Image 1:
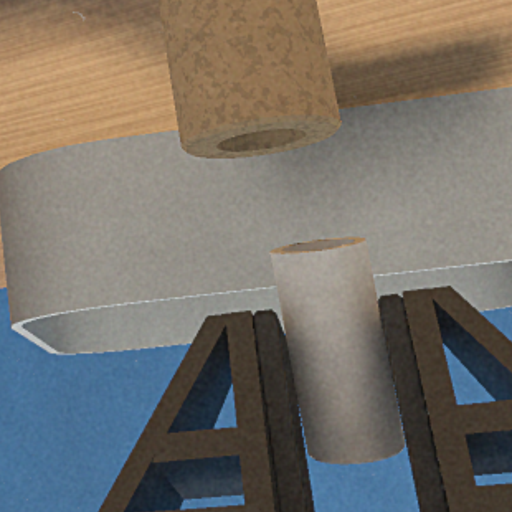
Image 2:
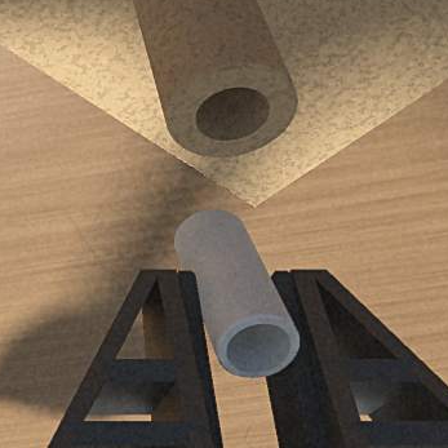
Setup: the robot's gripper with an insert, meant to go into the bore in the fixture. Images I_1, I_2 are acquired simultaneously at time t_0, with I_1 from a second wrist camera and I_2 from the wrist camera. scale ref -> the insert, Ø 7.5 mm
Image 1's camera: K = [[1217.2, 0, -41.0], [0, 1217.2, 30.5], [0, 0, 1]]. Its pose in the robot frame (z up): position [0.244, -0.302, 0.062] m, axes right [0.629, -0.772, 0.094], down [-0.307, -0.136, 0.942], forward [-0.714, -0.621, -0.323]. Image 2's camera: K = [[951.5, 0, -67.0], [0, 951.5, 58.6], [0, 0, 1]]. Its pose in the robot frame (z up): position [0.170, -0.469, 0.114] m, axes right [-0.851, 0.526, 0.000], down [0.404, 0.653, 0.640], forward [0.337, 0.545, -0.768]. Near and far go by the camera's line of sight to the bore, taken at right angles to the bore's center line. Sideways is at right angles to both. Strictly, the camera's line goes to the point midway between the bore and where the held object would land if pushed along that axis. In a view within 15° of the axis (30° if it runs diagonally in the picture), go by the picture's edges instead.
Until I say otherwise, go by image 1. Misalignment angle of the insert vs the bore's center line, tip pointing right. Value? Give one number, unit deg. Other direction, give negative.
0
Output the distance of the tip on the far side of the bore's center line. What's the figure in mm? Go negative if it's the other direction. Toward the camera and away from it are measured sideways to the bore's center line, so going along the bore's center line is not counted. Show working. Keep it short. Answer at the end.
Image 1: tip at (317, 245), bore at (261, 140)
Image 2: tip at (210, 238), bore at (232, 114)
Let g be the gap along the axis, d the offset away from image 1's camera, and s the offset to the right in image 1
s ≈ 3.0 mm
In image 1 it looks 8.9 mm out along the axis: 0.98 g + 0.21 d = 8.9
In image 2 it looks 11.7 mm out along the axis: 0.72 g - 0.62 d - 0.32 s = 11.7
Solving: g = 10.8 mm, d = -7.9 mm
Answer: -7.9
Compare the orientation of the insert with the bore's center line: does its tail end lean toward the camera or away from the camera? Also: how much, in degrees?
away, 14°
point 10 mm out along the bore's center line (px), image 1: (280, 251)
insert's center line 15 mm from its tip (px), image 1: (353, 434)
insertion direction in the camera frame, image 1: [-0.09, -0.94, 0.32]
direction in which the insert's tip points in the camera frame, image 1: [-0.16, -0.98, 0.10]
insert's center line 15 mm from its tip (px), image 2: (254, 338)
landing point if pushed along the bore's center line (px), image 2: (188, 164)
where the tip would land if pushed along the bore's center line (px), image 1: (292, 115)
